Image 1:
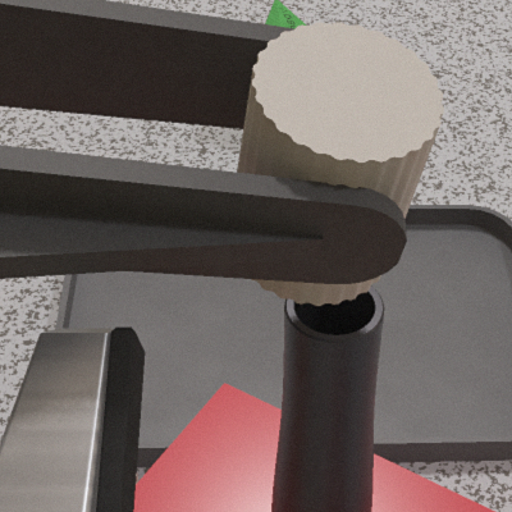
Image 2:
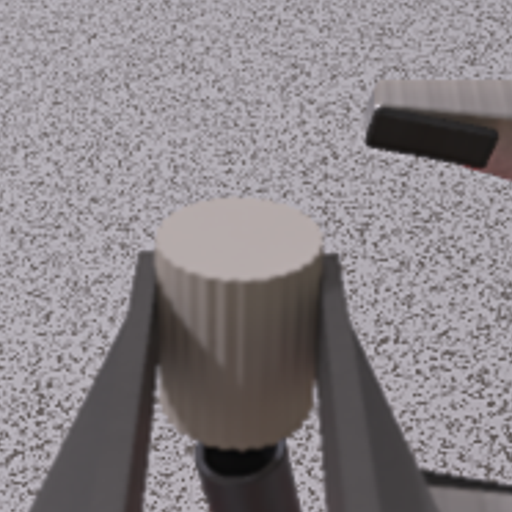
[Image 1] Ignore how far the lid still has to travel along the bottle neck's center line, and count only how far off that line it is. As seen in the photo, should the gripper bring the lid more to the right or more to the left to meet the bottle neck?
It should bring it more to the right.
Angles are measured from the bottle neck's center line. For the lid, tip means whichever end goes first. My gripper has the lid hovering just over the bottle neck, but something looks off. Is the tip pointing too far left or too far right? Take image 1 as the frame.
Too far left.
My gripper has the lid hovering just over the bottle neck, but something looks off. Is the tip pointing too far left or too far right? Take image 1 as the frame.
Too far left.
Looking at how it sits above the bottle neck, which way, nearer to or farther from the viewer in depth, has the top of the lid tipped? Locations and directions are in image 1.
Toward the viewer
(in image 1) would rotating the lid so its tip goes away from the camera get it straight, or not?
no
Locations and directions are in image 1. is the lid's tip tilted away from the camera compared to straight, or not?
yes
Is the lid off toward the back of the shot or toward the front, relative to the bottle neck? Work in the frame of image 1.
Toward the front
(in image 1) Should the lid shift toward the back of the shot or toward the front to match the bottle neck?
Toward the back
